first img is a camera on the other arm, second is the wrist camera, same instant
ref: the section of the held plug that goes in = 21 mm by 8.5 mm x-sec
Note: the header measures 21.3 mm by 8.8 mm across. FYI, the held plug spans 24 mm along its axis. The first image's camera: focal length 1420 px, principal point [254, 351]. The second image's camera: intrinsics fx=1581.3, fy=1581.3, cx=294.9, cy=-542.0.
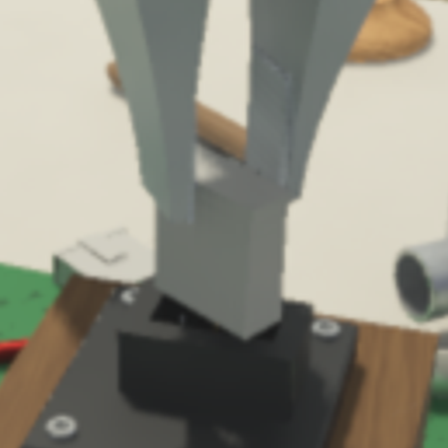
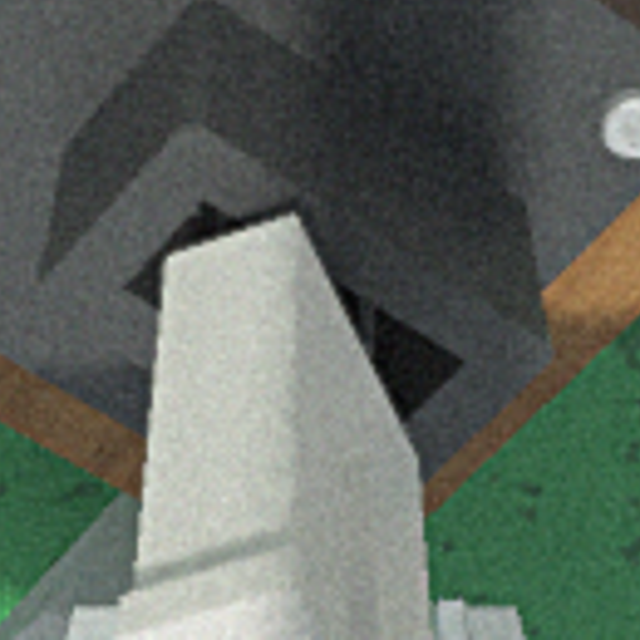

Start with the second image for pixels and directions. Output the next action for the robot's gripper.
Roll the held plug 30° counterclockwise, as seen from its rear end. Then slide it straight in.
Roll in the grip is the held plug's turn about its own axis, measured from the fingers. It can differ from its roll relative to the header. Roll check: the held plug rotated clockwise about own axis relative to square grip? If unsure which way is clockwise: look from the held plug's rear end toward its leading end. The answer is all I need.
No
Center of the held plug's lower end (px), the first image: [217, 304]
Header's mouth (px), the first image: [217, 316]
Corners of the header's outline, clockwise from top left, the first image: [163, 292], [285, 312], [273, 341], [148, 320]
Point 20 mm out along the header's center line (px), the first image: [220, 211]
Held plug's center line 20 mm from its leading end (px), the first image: [220, 197]
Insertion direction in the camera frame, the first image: [-0.04, 0.82, 0.57]
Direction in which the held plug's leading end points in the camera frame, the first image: [-0.04, 0.82, 0.57]
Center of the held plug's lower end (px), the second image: [295, 356]
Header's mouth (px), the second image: [296, 325]
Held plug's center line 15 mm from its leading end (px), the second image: [295, 589]
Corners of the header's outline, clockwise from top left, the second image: [203, 199], [467, 361], [383, 444], [121, 288]
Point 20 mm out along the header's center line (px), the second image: [296, 638]
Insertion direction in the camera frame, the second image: [0.00, -0.30, 0.95]
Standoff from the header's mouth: 2 mm
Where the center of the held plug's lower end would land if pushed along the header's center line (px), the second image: [295, 324]
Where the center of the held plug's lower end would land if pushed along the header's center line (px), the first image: [216, 316]
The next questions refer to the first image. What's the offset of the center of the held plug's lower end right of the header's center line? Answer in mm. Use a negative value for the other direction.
0
